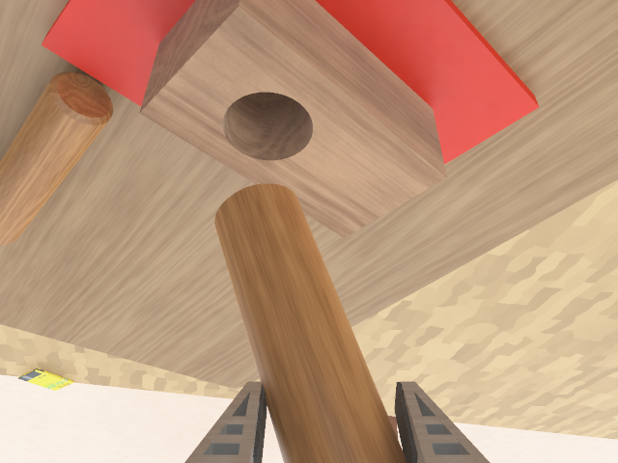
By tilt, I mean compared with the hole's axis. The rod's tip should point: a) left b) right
b
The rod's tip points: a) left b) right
a
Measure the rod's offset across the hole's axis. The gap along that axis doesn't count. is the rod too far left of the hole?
yes
